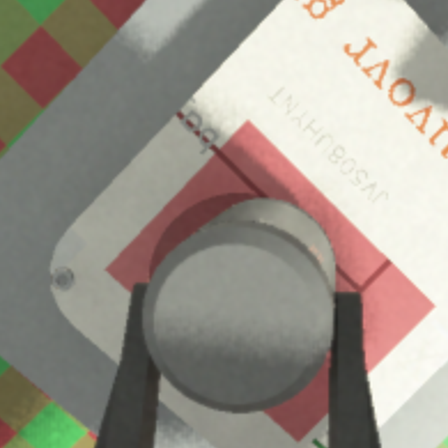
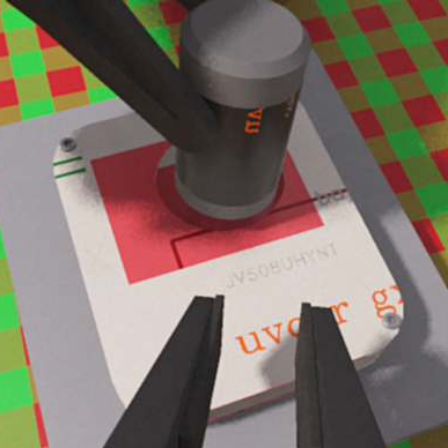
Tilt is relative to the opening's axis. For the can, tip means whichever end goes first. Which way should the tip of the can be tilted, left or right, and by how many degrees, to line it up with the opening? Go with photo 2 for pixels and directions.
Right, 4.2 degrees
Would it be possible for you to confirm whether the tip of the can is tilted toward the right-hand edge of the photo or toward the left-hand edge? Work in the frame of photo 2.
It is tilted toward the left-hand edge.
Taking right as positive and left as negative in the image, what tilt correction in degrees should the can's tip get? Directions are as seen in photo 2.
4.2°
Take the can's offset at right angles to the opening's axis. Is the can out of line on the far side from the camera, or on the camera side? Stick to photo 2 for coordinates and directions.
On the camera side, 6.0 mm.
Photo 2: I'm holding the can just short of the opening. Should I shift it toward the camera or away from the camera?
I should shift it away from the camera.
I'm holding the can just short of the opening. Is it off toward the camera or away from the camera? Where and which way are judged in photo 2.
It's off toward the camera.
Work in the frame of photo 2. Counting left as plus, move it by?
1.3 mm
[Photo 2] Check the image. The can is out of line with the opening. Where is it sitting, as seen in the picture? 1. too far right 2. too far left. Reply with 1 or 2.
1
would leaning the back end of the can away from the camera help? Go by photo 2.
no
